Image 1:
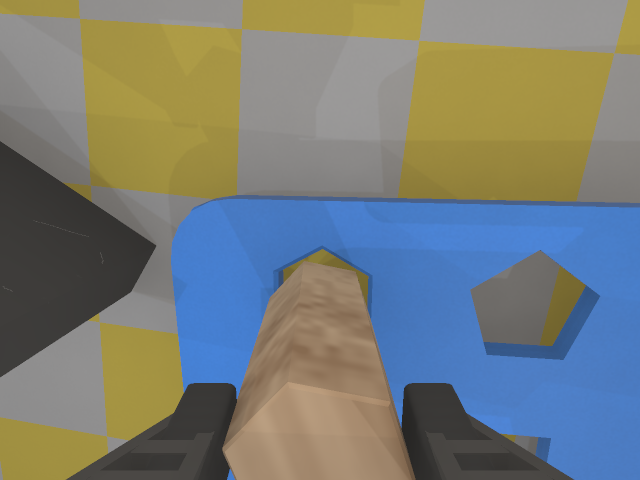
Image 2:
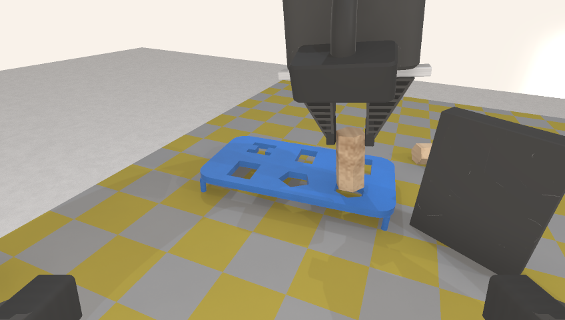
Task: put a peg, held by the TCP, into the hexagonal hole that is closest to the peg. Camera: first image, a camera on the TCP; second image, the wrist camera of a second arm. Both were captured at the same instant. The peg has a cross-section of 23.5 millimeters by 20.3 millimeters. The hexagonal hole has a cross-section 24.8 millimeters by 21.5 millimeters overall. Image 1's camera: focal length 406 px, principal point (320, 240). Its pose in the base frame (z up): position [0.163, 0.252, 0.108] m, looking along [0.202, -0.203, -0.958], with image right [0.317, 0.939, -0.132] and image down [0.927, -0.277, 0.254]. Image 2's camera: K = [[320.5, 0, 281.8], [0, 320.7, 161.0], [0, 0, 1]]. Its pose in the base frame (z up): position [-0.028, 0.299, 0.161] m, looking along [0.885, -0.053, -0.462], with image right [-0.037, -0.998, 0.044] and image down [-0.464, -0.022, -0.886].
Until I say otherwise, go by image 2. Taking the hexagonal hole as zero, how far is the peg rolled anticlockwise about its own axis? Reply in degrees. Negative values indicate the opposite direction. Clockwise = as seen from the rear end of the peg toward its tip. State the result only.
18
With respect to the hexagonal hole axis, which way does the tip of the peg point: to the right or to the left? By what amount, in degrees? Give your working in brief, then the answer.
Tip at (349, 185)
30 mm back along its center line: (350, 152)
If it were straight, that would be at (355, 152)
The difference has a component of 5.1 px to the left
At about 1.3 px/mm, that's 5.1 / 1.3 = 3.9 mm
Its rear end leans asin(3.9 / 30) = 7° that way, so its tip points to the right
So: Right, 7°
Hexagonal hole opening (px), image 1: (322, 300)
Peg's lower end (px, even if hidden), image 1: (320, 307)
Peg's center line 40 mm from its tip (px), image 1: (320, 426)
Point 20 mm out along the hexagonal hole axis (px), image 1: (308, 341)
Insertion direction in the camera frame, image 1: [0.13, -0.25, 0.96]
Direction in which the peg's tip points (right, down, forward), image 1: [0.00, -0.24, 0.97]
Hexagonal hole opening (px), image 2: (349, 189)
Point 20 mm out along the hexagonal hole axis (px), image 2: (352, 168)
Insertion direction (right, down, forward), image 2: [-0.04, 0.89, 0.46]
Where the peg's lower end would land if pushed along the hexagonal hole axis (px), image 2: (349, 189)
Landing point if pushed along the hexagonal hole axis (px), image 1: (322, 300)
